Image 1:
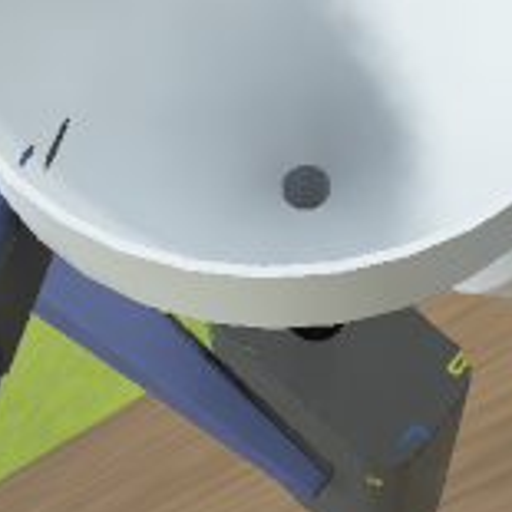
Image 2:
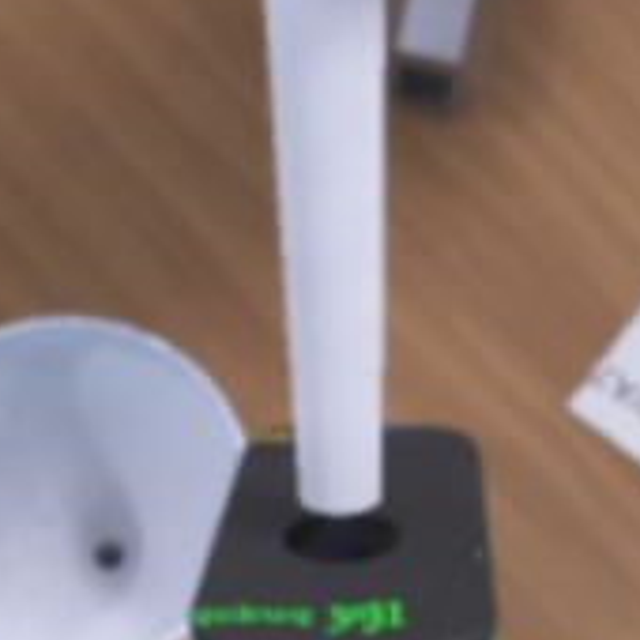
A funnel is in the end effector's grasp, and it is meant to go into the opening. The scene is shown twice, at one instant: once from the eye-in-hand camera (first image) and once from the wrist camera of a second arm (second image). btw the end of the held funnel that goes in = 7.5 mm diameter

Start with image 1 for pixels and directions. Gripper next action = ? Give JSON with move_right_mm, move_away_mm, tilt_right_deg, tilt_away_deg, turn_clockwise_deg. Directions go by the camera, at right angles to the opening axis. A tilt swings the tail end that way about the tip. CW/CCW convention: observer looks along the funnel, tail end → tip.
{"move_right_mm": 0.0, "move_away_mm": 0.0, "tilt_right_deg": 0, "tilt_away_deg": 0, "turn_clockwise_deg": 0}
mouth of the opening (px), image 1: (316, 311)
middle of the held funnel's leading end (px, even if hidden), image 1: (315, 302)
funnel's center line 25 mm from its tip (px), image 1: (309, 229)
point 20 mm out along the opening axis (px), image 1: (311, 256)
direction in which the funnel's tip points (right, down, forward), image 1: [0.00, 0.60, 0.80]
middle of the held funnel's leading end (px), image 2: (340, 496)
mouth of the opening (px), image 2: (341, 536)
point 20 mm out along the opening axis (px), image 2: (333, 275)
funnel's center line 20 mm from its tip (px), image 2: (331, 227)
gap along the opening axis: 3 mm
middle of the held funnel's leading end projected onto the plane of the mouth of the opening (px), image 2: (341, 536)
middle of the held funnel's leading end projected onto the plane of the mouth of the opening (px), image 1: (316, 311)
